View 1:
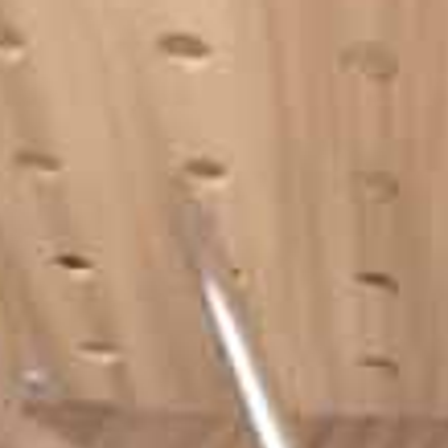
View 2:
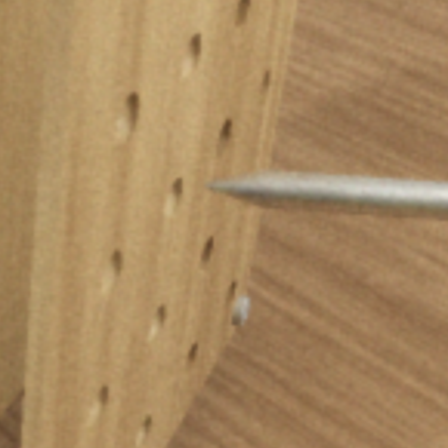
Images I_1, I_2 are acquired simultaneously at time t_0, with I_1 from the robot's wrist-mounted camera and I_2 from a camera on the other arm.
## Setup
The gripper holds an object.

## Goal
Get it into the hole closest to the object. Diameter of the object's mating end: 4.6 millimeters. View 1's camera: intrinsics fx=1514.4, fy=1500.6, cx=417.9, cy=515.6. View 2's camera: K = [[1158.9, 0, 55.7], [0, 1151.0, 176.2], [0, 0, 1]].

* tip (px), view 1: (174, 177)
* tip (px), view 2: (204, 184)
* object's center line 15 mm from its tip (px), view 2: (330, 193)
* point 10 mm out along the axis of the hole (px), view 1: (193, 246)
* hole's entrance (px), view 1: (204, 177)
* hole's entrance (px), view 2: (173, 200)
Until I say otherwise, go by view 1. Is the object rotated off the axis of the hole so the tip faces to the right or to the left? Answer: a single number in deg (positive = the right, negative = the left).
-23.2
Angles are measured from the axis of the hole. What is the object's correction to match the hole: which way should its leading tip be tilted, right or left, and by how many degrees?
Right, 23.2 degrees
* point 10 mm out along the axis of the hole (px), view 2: (251, 222)
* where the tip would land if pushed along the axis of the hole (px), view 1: (179, 148)
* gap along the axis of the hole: 4.2 mm
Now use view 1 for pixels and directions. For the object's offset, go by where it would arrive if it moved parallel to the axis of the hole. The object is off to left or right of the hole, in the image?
Left
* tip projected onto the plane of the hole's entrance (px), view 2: (171, 175)
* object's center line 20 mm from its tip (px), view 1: (227, 315)
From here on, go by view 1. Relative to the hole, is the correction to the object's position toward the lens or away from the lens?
Away from the lens
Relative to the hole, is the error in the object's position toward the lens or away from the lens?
Toward the lens
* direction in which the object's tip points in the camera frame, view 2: [-1.00, -0.07, 0.00]
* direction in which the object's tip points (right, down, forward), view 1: [-0.35, -0.83, 0.43]
